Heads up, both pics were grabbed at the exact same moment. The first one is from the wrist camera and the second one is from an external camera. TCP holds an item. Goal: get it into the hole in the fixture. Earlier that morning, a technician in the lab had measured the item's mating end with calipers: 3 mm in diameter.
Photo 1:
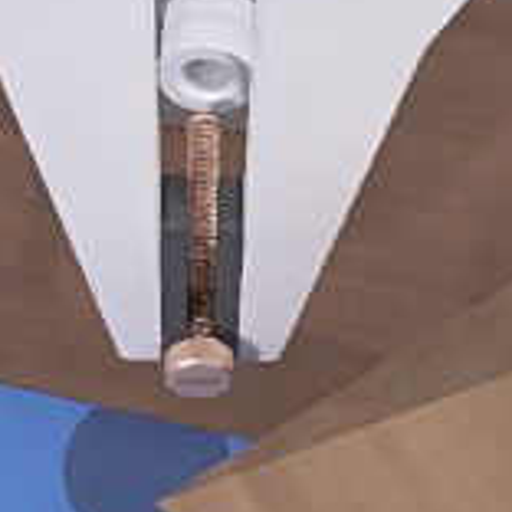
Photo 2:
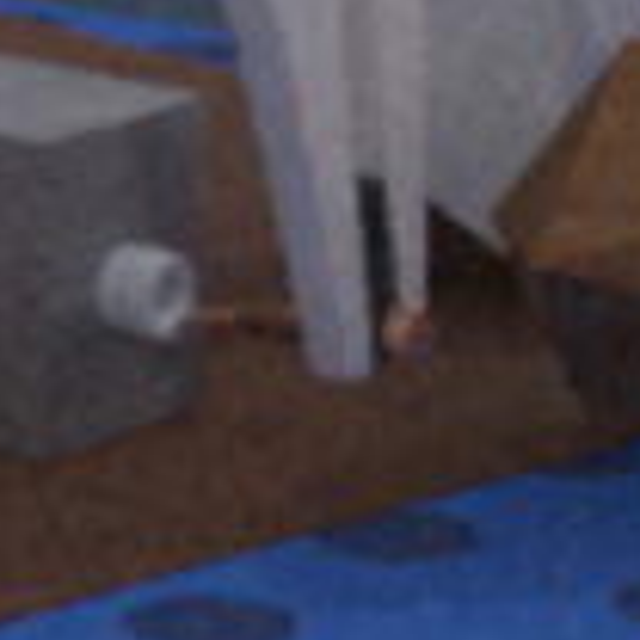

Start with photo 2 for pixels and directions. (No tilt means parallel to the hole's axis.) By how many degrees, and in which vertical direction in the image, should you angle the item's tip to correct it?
8° up
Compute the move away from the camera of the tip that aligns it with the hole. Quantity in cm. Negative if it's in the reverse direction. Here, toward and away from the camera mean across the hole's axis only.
-0.1
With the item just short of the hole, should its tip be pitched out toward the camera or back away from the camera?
Back away from the camera
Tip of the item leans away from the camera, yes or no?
No
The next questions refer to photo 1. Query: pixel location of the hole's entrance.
(207, 81)
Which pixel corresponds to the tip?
(203, 124)
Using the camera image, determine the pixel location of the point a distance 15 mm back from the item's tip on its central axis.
(201, 266)
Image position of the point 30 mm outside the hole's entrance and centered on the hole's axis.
(175, 399)
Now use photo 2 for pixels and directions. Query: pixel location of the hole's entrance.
(171, 297)
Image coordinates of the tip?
(194, 320)
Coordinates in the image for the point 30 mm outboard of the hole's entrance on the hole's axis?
(418, 353)
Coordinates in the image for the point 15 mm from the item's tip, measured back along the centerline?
(321, 327)
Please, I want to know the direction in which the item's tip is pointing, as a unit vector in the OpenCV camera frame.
[-0.75, 0.07, 0.65]
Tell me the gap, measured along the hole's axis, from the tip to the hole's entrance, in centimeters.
0.3
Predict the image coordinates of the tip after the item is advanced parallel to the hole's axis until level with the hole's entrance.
(171, 315)
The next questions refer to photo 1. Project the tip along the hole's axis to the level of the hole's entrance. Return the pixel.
(206, 95)
